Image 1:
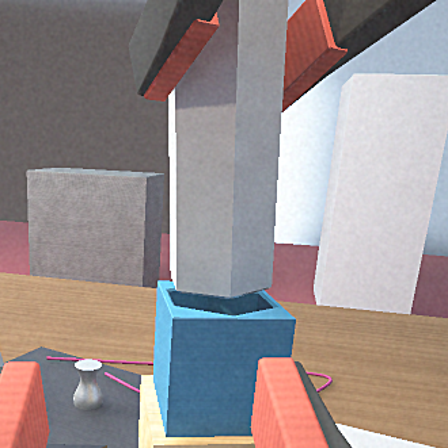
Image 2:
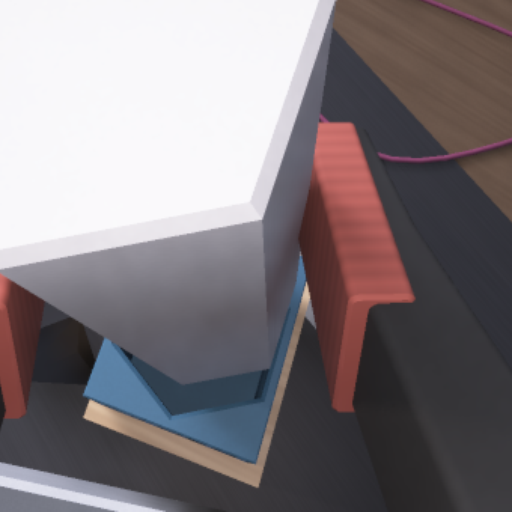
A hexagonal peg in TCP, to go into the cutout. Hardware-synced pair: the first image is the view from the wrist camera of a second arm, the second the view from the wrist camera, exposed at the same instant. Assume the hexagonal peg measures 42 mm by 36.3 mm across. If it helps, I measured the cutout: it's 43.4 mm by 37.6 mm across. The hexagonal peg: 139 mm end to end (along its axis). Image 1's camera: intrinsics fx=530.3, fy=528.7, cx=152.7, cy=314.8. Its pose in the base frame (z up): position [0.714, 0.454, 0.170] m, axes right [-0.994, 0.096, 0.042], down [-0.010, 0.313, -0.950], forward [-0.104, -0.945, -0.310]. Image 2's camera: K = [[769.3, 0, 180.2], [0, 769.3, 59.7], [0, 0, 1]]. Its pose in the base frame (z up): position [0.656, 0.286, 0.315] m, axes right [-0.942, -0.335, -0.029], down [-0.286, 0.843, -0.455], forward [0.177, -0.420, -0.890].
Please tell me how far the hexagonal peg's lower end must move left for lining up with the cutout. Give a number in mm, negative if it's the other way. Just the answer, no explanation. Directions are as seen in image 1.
-0.7

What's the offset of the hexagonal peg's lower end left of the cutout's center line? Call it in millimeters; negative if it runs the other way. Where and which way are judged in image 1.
0.7

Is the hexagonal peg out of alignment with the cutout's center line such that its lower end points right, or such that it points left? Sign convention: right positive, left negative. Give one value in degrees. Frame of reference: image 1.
3.3

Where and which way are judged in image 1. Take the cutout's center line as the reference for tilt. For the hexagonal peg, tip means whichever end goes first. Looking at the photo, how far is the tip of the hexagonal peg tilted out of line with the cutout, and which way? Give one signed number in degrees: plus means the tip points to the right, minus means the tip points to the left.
3.3°

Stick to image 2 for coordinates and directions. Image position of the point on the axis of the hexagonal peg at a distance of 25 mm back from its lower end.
[204, 280]

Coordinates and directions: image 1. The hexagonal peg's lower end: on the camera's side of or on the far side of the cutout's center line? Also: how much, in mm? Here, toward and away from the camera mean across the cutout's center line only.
6.3 mm to the far side

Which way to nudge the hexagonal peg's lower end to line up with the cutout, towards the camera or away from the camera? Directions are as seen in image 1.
Towards

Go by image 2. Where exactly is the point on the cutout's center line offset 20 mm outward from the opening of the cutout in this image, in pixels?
[201, 312]

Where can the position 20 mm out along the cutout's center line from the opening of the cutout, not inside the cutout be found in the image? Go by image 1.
[224, 246]

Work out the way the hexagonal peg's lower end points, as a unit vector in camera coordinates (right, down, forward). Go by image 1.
[0.02, 0.94, 0.35]

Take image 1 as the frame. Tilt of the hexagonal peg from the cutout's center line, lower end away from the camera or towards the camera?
Away

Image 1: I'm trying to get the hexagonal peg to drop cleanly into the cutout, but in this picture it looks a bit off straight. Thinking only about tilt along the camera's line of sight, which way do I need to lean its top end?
Away from the camera

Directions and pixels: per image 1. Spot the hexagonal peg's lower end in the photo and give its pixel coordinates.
[219, 283]

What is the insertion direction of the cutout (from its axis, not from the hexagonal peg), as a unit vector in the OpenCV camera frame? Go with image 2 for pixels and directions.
[0.03, 0.46, 0.89]

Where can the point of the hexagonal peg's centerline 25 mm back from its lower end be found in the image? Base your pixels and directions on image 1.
[220, 220]

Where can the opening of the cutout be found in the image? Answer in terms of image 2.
[201, 325]

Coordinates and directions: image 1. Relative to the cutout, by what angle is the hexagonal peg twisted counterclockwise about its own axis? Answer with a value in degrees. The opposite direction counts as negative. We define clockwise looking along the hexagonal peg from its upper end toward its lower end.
-1.2

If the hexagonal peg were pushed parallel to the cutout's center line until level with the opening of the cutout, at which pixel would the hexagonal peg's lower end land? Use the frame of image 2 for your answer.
[212, 302]

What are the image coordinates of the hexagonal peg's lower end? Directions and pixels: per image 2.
[212, 299]

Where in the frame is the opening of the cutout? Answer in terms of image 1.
[219, 297]

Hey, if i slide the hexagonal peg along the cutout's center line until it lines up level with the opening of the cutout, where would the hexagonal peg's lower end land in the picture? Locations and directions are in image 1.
[218, 293]

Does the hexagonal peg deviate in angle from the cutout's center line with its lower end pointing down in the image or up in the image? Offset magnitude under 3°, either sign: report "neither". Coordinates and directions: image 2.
neither

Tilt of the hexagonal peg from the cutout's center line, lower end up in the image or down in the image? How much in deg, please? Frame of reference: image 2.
0.8° up

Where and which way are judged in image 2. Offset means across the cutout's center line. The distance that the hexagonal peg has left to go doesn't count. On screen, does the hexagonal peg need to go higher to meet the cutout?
No

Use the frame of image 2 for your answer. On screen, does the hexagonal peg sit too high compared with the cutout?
Yes
